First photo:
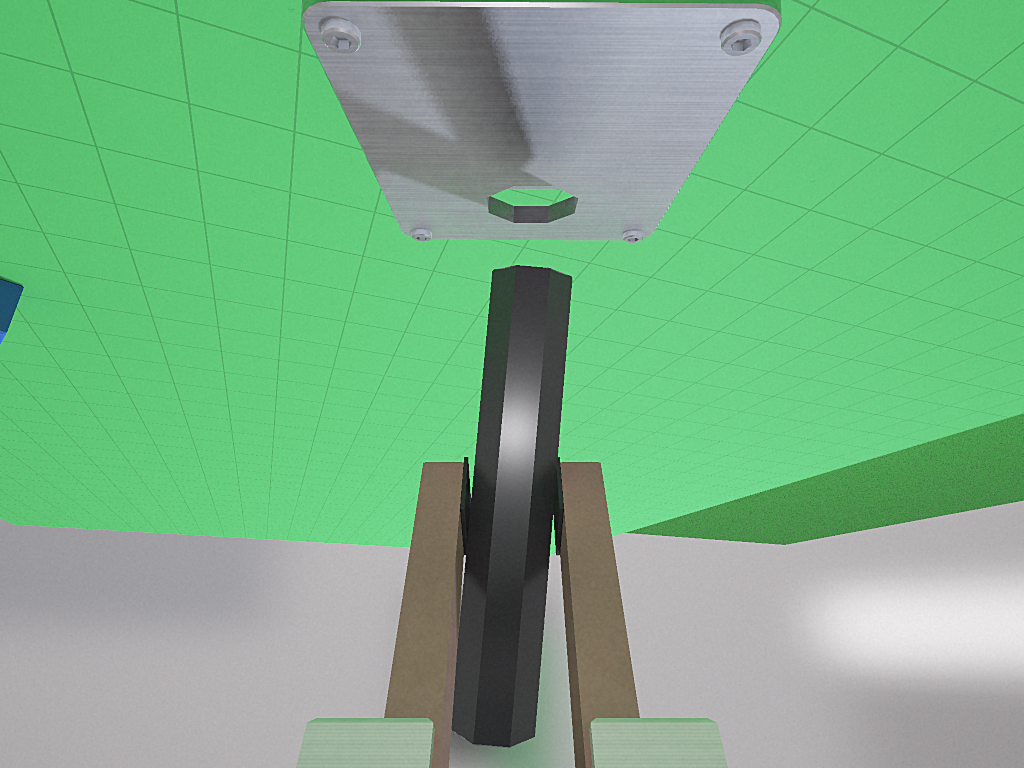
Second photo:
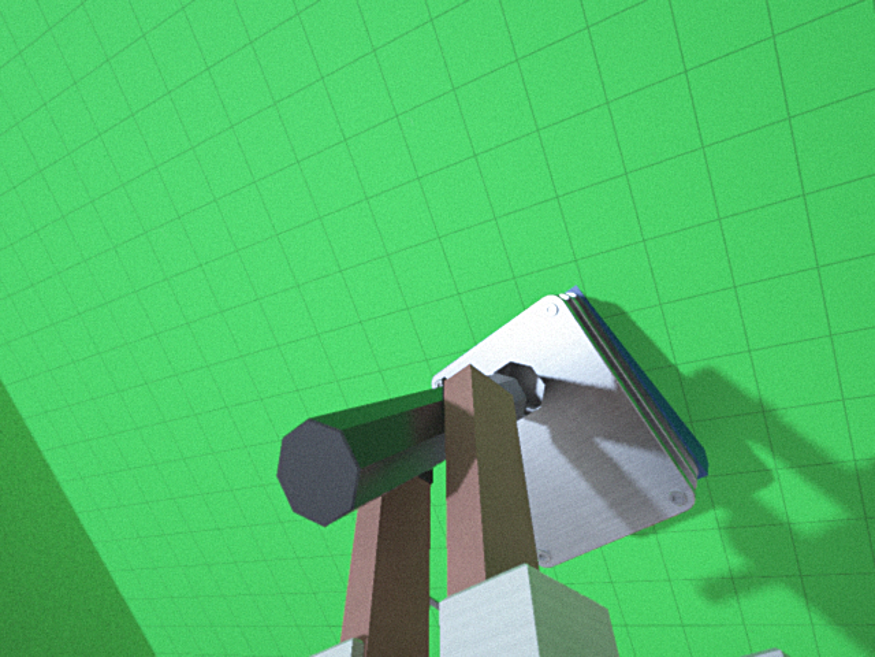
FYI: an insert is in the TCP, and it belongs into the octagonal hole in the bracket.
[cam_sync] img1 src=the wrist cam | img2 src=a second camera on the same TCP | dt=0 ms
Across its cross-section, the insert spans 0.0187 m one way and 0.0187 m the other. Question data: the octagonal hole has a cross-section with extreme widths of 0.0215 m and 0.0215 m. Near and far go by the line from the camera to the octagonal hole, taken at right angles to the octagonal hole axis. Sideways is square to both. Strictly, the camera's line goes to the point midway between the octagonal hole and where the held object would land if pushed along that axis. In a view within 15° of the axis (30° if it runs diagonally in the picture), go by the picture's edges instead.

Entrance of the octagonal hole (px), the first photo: [532, 205]
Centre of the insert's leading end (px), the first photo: [532, 276]
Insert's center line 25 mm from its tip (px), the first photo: [522, 380]
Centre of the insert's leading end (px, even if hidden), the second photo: [500, 400]
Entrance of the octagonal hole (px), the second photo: [516, 389]
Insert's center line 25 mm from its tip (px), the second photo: [474, 410]
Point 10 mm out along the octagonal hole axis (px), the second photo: [507, 394]
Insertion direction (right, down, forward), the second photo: [0.48, -0.08, 0.87]
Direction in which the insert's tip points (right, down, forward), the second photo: [0.44, 0.00, 0.90]
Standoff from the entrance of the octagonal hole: 18.0 mm
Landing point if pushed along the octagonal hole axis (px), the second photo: [517, 391]
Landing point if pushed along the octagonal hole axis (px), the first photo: [532, 204]
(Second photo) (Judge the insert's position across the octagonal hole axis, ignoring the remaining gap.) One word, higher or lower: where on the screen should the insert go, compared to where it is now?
higher
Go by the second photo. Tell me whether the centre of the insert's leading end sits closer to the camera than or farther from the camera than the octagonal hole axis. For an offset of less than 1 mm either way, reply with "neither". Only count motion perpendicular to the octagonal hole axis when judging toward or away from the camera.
neither
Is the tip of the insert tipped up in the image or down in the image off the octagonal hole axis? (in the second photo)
Down
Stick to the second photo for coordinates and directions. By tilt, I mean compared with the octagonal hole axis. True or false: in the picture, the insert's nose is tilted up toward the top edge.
False
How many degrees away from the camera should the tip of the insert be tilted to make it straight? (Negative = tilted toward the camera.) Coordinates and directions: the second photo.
-4.6°
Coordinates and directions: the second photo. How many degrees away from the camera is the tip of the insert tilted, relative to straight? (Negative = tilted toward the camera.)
4.6°
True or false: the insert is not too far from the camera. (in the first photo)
True
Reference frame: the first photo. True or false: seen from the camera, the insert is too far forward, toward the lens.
True
